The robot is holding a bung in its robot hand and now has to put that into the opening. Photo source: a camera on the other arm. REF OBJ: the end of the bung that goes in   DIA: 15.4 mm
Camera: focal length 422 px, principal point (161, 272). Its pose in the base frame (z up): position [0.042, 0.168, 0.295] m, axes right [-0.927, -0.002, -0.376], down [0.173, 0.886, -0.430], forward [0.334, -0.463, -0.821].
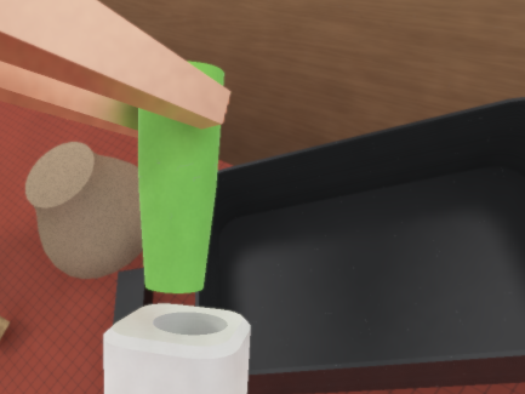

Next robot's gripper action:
Shift the bung 3.5 mm right and 1.7 mm away from the camera. Then push it straight in.

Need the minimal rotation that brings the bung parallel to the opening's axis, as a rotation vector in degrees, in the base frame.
[-1, 0, 0]

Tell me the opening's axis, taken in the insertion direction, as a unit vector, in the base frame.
[0.24, 0.78, -0.57]

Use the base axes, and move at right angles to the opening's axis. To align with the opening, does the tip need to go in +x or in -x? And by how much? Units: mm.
-x, 2.8 mm

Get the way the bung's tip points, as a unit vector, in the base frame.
[0.25, 0.79, -0.56]
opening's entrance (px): (190, 322)
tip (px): (174, 286)
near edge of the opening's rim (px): (190, 335)
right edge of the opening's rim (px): (227, 323)
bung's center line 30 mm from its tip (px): (178, 135)
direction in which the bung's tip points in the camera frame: [-0.02, 0.98, 0.18]
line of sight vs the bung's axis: 78 degrees
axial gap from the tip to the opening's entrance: 8.2 mm
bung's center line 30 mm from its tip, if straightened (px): (176, 134)
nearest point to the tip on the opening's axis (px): (190, 285)
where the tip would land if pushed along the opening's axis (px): (173, 324)
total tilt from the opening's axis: 1 degree
